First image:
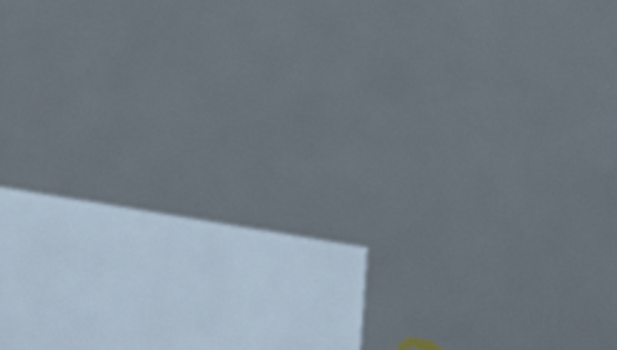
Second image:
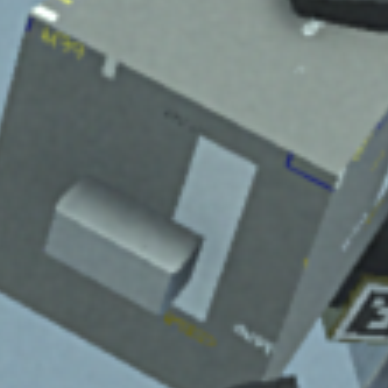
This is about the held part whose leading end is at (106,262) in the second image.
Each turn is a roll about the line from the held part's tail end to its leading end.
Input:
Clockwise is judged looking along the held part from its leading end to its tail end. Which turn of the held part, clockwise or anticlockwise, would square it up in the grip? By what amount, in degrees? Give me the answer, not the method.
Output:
Clockwise, 9°
